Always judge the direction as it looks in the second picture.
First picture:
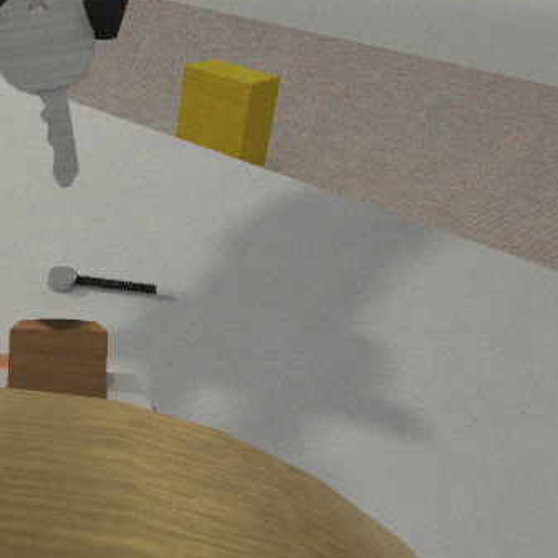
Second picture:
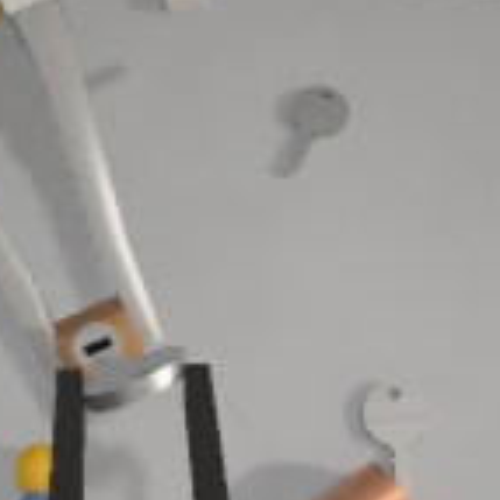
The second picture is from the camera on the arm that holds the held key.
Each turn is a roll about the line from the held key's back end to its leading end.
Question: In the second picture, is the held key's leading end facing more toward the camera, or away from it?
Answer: Away
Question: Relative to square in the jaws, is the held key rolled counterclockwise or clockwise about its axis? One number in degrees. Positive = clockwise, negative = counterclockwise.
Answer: -21.2
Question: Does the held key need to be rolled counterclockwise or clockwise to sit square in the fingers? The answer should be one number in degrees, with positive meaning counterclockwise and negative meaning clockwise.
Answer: -21.2
